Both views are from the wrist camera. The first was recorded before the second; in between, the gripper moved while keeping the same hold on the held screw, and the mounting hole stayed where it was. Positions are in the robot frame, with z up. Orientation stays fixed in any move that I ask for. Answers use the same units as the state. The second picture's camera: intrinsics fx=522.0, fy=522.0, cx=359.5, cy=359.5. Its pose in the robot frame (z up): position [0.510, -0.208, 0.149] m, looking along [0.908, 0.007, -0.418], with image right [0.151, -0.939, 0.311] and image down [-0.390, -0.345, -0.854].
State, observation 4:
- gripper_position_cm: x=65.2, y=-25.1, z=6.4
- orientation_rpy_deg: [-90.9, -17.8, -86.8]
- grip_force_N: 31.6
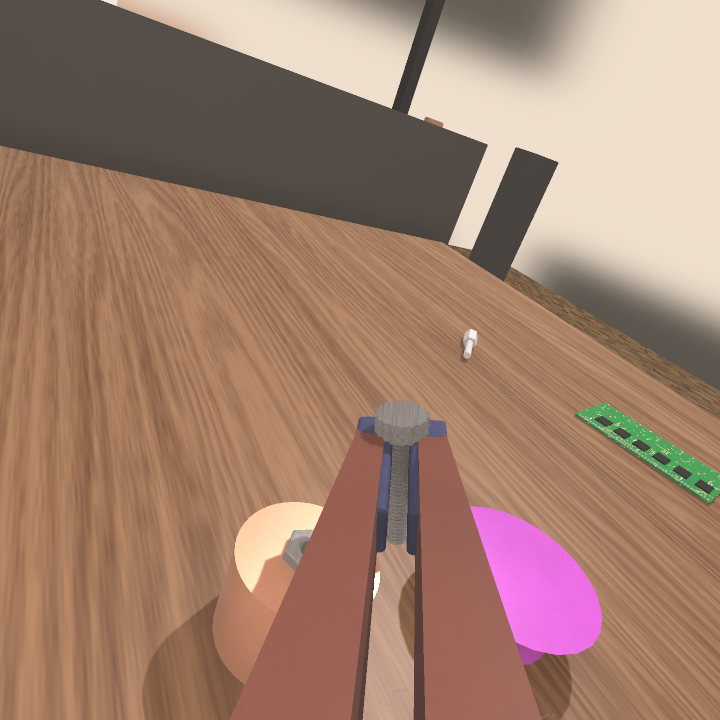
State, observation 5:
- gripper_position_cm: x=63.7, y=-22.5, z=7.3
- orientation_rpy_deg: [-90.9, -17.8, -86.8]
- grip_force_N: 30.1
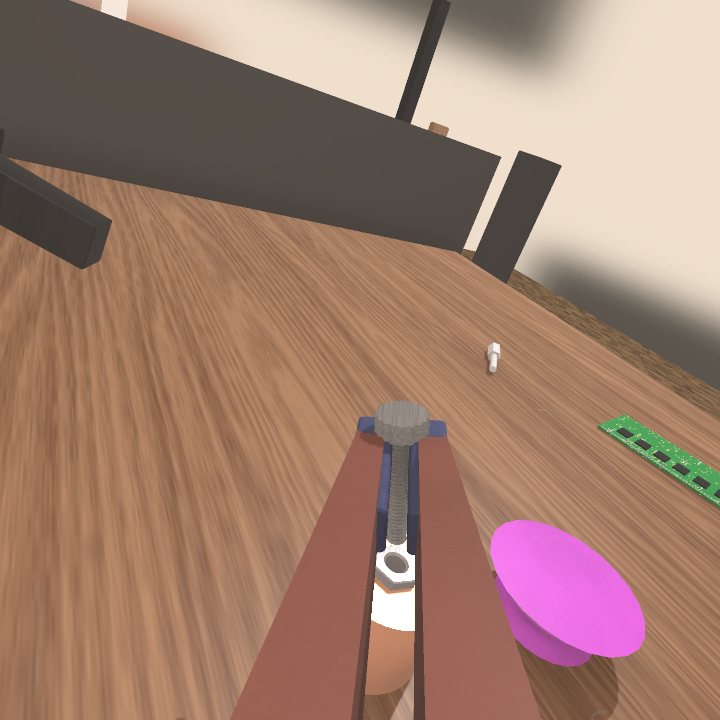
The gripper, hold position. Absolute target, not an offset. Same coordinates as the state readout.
x=63.7, y=-22.5, z=7.3
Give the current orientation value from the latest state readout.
[-90.9, -17.8, -86.8]
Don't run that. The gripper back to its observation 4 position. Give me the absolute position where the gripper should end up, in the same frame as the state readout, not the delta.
x=65.2, y=-25.1, z=6.4
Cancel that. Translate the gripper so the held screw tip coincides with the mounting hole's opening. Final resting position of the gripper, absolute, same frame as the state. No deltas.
x=63.9, y=-22.9, z=6.2
